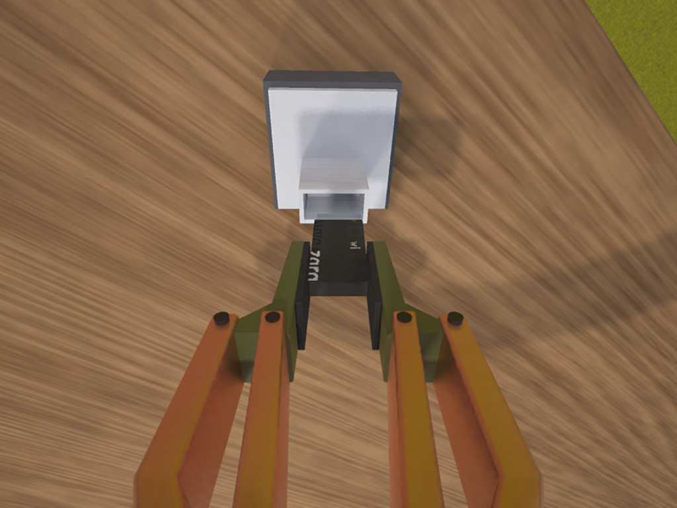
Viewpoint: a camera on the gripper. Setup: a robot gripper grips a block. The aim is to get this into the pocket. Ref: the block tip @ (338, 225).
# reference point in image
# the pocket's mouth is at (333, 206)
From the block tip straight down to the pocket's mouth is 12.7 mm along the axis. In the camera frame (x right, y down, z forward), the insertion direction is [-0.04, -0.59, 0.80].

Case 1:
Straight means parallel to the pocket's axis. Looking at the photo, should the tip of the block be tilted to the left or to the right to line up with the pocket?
To the left.
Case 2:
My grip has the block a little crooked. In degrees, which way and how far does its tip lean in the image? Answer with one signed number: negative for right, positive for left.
-2°
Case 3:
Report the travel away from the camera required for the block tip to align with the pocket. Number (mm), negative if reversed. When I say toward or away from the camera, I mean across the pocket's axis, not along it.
-3.7
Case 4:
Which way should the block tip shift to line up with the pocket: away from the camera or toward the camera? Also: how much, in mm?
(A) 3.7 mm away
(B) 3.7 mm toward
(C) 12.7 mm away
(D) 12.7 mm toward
B
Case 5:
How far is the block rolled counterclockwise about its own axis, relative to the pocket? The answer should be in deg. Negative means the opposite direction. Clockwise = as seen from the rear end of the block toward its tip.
+1
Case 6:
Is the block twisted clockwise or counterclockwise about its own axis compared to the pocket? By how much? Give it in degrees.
1° counterclockwise
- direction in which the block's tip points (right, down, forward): [0.00, -0.59, 0.81]
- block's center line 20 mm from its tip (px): (338, 249)
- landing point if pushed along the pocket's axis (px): (337, 212)
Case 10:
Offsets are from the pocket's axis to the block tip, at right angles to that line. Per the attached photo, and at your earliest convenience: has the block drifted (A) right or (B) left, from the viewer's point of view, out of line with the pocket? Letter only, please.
A
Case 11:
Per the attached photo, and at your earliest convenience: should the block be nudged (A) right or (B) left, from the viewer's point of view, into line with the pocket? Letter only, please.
B
